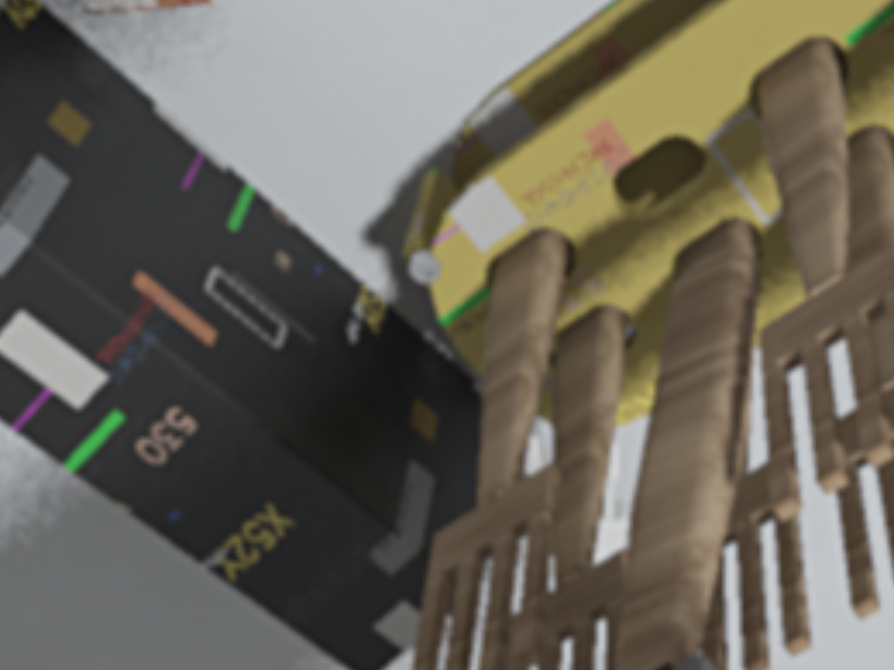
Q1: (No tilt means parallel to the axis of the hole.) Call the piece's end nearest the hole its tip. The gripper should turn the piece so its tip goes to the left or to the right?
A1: So the tip goes to the left.

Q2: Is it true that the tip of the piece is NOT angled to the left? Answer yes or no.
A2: yes

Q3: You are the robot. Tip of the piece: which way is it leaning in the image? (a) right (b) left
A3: a

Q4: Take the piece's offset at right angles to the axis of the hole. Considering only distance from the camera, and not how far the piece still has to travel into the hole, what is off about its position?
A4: It is too close to the camera

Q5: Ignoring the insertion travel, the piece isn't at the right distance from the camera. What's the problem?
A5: It's too close to the camera.

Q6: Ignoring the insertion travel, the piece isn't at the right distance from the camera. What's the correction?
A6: Move it farther from the camera.

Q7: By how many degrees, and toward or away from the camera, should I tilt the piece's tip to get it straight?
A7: 4 degrees, away from the camera.

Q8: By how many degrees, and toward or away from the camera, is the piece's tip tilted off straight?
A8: 4 degrees, toward the camera.

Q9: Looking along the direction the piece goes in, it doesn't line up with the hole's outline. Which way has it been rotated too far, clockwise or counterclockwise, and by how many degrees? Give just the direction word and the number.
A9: clockwise 4

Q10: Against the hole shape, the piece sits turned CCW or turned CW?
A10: CW

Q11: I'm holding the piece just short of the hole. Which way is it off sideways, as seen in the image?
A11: Right.

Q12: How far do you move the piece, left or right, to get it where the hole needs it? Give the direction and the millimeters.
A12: 8.2 mm left

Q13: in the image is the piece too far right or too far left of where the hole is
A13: too far right
